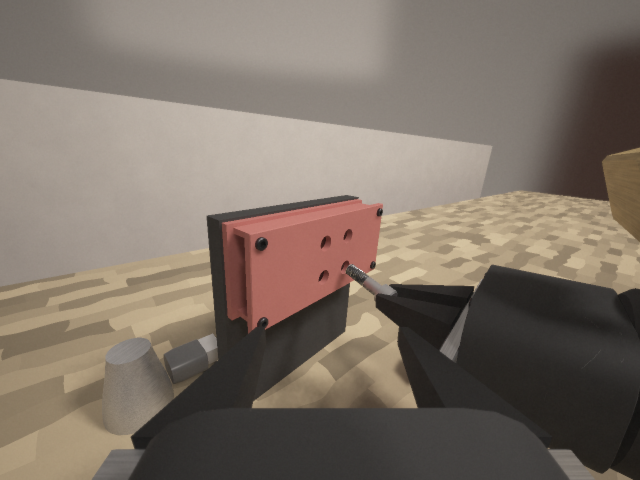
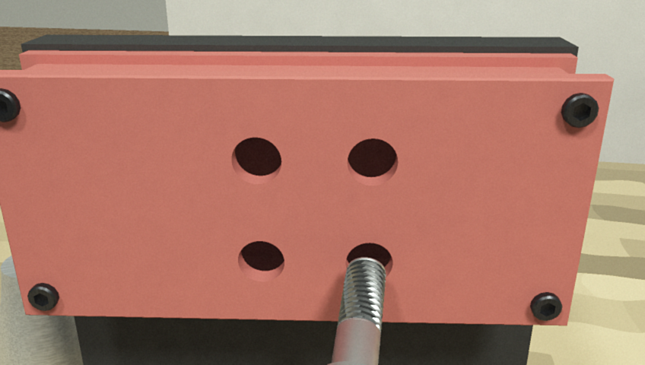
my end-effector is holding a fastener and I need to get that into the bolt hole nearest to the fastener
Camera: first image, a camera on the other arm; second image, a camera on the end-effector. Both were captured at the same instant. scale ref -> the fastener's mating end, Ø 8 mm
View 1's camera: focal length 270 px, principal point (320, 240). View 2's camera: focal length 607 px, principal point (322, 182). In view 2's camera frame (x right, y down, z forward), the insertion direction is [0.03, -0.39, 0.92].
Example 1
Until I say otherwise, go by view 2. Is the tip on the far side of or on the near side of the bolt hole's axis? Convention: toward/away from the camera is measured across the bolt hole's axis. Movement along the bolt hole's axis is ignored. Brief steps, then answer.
View 2: tip at (366, 271), bolt hole at (369, 263)
View 1: tip at (349, 268), bolt hole at (345, 267)
Let g be the gap along the axis, d the offset away from view 2's camera, and s the offset to the right in view 2
s ≈ -0.7 mm
In view 2 it looks 1.5 mm out along the axis: 0.51 g + 0.86 d = 1.5
In view 1 it looks 2.9 mm out along the axis: 0.86 g + 0.28 d + 0.43 s = 2.9
Solving: g = 3.9 mm, d = -0.6 mm
Final answer: near side
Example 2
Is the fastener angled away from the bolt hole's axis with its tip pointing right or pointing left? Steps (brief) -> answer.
Tip at (366, 271)
20 mm back along its center line: (356, 353)
If it were straight, that would be at (370, 334)
The difference has a component of 15.3 px left
At about 5.95 px/mm, that's 15.3 / 5.95 = 2.6 mm
Its back end leans asin(2.6 / 20) = 7° that way, so its tip points right
Final answer: right
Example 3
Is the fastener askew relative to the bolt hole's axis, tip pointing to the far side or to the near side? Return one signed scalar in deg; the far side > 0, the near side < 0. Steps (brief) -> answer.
Tip at (366, 271)
20 mm back along its center line: (356, 353)
If it were straight, that would be at (370, 334)
The difference has a component of 20.2 px to the far side
At about 4.85 px/mm, that's 20.2 / 4.85 = 4.2 mm
Its back end leans asin(4.2 / 20) = 12° that way, so its tip points to the near side
Final answer: -12
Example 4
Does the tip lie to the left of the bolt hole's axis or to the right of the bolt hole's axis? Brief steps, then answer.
Tip at (366, 271), bolt hole at (369, 263)
Gap along the axis ≈ 3.9 mm
Pushed straight in, it lands at (365, 261)
Its miss has a component of 3.4 px left
Scale that way ≈ 4.95 px/mm
Offset = 3.4 / 4.95 = 0.7 mm
Final answer: left
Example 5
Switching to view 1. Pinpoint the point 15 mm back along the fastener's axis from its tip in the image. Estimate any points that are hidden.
(366, 281)
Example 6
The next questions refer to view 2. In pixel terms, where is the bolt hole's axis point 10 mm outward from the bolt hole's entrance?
(371, 290)
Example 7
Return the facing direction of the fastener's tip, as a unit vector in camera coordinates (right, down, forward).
[0.14, -0.58, 0.80]
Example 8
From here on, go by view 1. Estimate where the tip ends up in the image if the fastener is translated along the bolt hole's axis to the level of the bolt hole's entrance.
(344, 266)
